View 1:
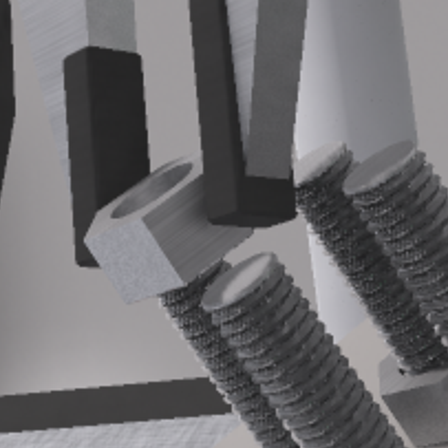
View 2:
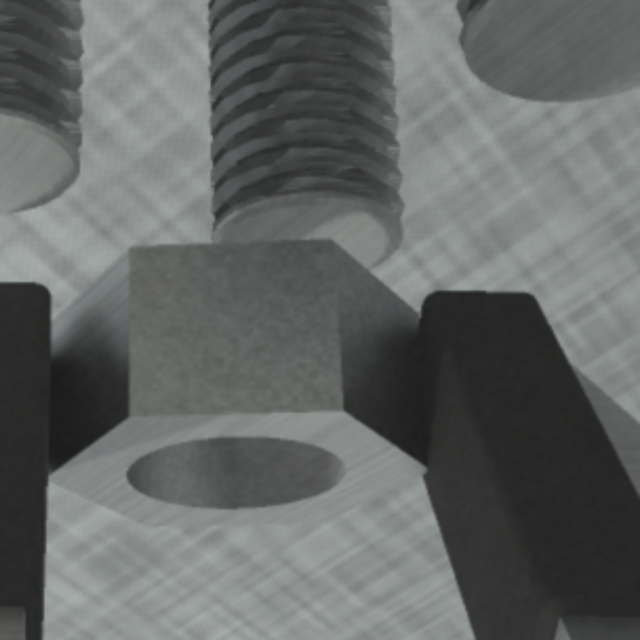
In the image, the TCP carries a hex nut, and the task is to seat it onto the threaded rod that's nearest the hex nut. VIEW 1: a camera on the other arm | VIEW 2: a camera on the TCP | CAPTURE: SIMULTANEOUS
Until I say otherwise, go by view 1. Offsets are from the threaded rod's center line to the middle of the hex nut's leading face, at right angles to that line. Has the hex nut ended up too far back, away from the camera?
Yes
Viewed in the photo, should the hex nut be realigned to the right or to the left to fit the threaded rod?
Right
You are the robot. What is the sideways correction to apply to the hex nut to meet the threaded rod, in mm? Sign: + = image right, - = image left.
+2.9 mm
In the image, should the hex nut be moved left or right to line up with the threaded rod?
Right
